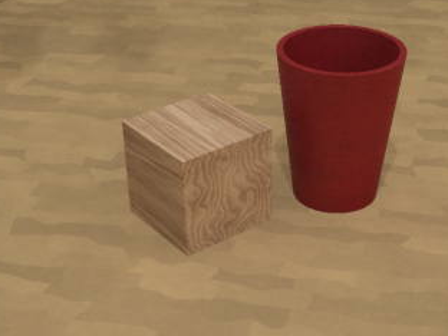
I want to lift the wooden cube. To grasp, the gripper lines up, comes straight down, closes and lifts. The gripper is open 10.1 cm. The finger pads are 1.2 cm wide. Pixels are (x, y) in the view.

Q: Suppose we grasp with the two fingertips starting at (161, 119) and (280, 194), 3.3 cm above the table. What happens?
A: It's held firmly, and lifts cleanly.
